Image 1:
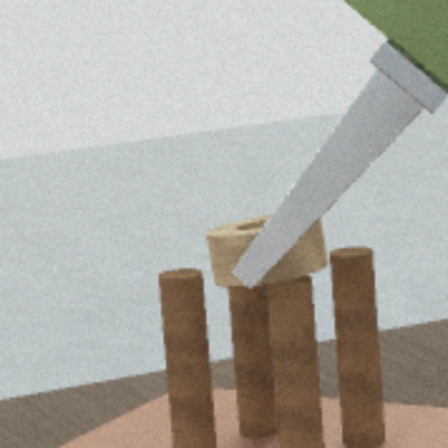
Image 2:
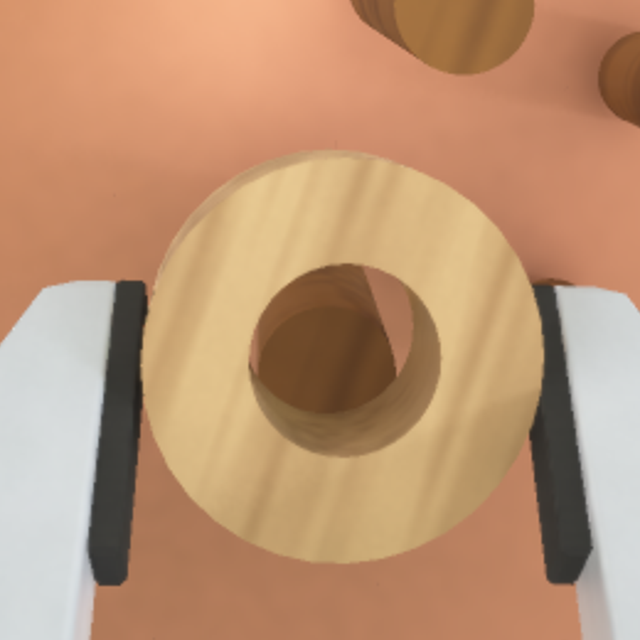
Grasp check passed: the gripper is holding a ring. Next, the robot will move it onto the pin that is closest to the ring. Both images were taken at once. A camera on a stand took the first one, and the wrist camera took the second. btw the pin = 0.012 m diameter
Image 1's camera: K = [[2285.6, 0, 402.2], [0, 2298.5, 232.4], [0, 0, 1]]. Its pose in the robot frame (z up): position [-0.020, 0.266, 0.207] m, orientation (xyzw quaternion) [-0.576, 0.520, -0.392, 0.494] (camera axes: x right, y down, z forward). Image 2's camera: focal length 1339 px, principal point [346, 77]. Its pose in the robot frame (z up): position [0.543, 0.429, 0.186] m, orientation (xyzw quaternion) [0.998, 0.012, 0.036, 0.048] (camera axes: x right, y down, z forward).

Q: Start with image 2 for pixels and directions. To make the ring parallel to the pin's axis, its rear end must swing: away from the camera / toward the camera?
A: away

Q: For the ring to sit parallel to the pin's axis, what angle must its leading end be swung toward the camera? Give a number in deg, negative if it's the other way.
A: +5

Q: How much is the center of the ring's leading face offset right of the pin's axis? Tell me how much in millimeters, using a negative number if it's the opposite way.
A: +0.9

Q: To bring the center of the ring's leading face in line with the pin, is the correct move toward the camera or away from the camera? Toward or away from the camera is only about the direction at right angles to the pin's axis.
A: away

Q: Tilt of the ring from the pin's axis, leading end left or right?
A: left
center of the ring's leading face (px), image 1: [271, 274]
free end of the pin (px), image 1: [289, 279]
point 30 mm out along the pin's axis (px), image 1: [280, 166]
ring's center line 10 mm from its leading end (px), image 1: [265, 236]
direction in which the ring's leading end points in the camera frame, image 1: [0.16, 0.98, 0.15]
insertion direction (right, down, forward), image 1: [0.06, 0.98, 0.21]
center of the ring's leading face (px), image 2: [328, 328]
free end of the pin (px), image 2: [327, 374]
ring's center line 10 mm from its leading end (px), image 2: [341, 351]
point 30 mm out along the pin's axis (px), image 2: [353, 522]
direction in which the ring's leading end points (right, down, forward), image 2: [-0.11, 0.00, 0.99]
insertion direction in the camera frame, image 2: [-0.07, -0.10, 0.99]
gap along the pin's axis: 1.7 mm
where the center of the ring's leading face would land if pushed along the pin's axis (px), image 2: [327, 322]
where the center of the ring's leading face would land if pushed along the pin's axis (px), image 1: [272, 280]
